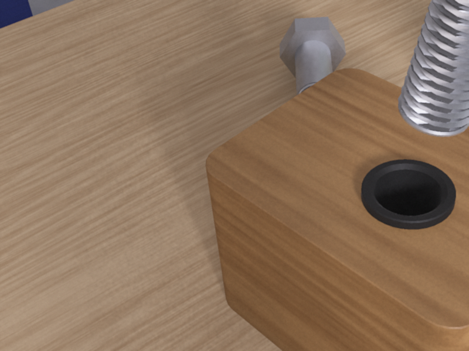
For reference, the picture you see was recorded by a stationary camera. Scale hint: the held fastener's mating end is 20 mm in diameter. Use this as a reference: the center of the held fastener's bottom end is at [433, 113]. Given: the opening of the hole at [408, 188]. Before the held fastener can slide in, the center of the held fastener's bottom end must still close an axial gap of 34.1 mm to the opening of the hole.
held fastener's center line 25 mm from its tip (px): [462, 35]
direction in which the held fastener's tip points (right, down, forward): [-0.07, 0.68, 0.73]
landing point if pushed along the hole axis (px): [421, 204]
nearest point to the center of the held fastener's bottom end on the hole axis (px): [418, 98]
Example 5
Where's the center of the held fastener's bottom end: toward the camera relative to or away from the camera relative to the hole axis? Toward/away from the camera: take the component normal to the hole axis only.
toward
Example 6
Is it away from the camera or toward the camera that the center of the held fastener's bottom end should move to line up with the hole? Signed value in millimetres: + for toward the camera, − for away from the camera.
-6
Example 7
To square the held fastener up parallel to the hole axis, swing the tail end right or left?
left
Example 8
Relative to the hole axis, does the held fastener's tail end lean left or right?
right
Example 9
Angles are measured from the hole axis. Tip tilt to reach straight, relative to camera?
2° toward the camera.
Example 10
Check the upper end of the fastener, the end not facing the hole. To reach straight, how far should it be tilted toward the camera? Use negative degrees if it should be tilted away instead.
-2°
